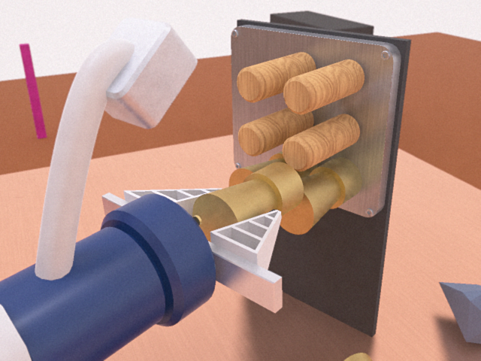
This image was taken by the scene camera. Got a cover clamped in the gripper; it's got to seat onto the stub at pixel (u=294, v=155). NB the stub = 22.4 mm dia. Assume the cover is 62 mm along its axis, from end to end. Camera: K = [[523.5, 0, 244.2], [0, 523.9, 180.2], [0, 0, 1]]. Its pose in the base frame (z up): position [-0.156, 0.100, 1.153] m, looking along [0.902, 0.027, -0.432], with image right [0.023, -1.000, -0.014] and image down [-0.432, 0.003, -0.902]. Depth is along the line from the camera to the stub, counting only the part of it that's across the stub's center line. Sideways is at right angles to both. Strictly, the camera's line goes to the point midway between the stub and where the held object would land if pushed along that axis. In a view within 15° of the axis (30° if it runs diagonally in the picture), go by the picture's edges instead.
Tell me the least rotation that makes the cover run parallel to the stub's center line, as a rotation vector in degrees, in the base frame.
[-1, -1, -2]

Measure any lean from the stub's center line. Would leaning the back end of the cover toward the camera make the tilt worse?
Yes

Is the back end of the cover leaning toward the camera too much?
Yes

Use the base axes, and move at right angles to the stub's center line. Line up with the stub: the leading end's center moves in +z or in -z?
+z

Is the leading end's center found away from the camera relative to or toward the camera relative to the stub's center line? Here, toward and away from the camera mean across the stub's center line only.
away

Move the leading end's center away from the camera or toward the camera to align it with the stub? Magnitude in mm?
toward, 13.3 mm

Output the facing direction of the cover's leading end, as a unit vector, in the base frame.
[0.79, -0.62, -0.01]

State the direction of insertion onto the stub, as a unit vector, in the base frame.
[0.76, -0.64, 0.00]

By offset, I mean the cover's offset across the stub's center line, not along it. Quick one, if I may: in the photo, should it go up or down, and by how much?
Up, 13.2 mm

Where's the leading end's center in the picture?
(283, 185)

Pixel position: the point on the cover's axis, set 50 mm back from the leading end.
(230, 215)

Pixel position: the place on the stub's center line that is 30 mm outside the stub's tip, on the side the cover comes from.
(263, 170)

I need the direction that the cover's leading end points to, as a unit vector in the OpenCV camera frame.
[0.64, -0.33, 0.70]

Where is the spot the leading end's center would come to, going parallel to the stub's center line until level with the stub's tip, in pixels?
(290, 181)
